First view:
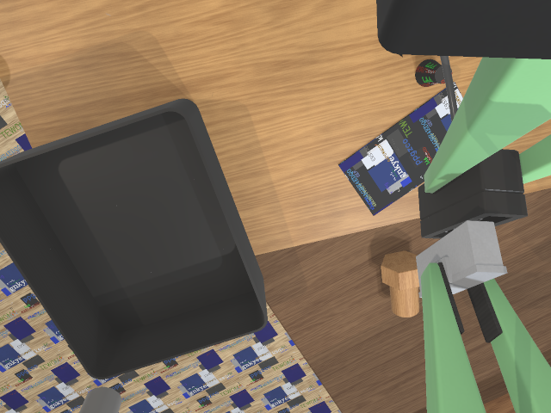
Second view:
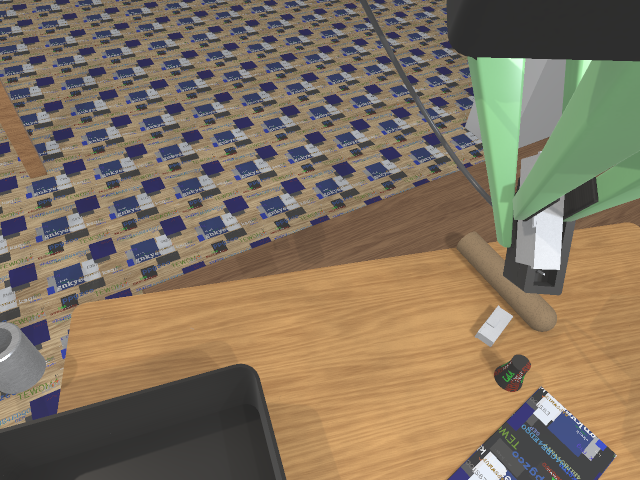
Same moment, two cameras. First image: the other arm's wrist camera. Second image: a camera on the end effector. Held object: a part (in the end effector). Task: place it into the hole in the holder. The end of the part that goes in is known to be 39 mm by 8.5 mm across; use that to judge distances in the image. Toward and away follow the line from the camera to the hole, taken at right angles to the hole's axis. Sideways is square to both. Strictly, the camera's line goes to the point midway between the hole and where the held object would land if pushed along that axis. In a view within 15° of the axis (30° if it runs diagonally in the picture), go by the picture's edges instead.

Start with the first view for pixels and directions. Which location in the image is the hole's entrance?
(467, 228)
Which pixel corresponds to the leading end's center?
(449, 240)
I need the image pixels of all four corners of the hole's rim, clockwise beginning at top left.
(431, 236), (488, 216), (512, 217), (450, 237)
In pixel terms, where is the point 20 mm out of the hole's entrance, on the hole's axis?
(472, 280)
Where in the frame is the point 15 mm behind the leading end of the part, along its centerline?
(456, 283)
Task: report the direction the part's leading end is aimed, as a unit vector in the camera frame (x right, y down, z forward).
[0.02, -0.91, 0.40]
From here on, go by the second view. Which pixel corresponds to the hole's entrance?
(552, 239)
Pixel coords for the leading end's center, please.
(529, 211)
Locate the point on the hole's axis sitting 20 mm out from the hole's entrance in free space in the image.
(579, 251)
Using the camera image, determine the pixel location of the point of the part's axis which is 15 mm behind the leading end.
(548, 210)
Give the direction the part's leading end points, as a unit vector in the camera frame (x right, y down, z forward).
[0.02, -0.06, 1.00]
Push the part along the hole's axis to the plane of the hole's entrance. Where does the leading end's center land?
(520, 208)
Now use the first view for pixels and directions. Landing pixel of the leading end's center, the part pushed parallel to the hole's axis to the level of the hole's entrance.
(447, 219)
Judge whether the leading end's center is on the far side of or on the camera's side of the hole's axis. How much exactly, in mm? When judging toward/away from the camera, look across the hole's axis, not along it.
camera's side, 17.4 mm
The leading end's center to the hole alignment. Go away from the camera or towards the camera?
away
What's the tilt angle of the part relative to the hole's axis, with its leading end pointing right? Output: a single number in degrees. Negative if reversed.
-4
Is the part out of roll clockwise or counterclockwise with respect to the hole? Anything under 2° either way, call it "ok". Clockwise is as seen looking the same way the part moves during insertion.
counterclockwise
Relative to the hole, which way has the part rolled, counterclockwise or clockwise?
counterclockwise
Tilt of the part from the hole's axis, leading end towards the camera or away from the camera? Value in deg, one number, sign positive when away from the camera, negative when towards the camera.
8
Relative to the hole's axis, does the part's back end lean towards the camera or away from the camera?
towards
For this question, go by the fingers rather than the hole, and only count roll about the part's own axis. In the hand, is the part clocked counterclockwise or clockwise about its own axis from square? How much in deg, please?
0°
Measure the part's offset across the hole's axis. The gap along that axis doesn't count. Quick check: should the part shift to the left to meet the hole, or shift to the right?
It should shift to the right.
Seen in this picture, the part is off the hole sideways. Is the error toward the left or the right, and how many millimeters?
Toward the left, 6.3 mm
